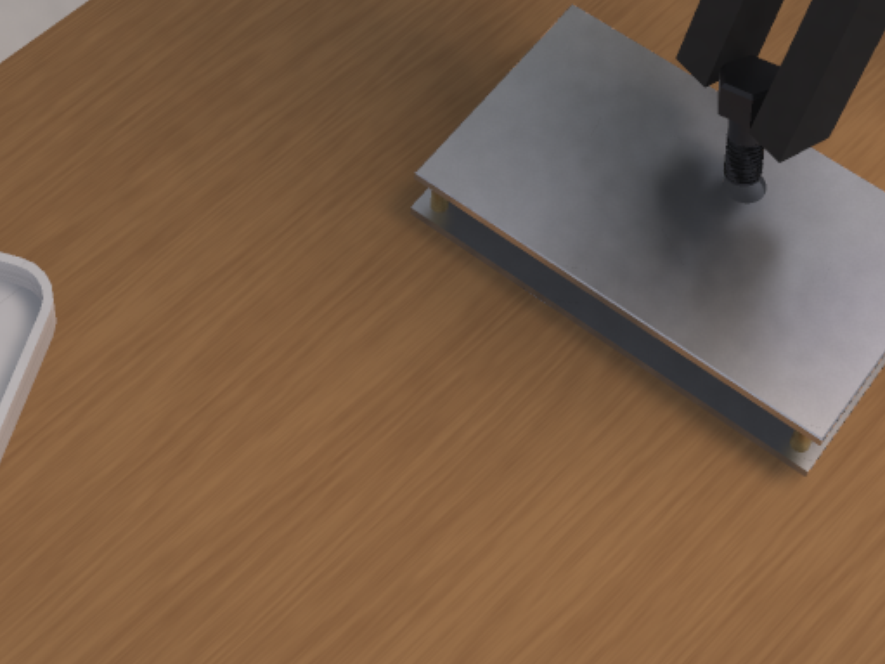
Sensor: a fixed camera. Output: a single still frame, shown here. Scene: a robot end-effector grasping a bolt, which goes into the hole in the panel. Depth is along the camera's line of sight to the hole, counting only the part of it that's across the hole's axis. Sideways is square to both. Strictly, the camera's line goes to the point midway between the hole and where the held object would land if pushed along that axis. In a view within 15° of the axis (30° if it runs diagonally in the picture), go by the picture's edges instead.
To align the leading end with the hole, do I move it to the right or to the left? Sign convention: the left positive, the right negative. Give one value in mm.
-1.3

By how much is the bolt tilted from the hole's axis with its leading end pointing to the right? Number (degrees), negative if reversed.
9.4

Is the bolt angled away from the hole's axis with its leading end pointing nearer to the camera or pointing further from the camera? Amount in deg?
Nearer, 10.9°

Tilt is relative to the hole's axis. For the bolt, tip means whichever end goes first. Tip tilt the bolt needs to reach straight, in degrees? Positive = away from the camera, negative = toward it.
+10.9°
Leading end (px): (742, 174)
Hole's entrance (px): (744, 184)
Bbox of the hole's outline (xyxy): [722, 166, 766, 203]
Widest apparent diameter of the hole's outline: 45 px
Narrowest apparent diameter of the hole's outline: 35 px
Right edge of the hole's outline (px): (765, 192)
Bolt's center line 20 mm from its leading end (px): (748, 116)
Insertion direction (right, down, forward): [-0.03, 0.61, 0.79]
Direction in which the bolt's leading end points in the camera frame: [0.05, 0.78, 0.62]
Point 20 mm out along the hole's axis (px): (759, 140)
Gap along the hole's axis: 3.0 mm
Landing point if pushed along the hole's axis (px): (740, 181)
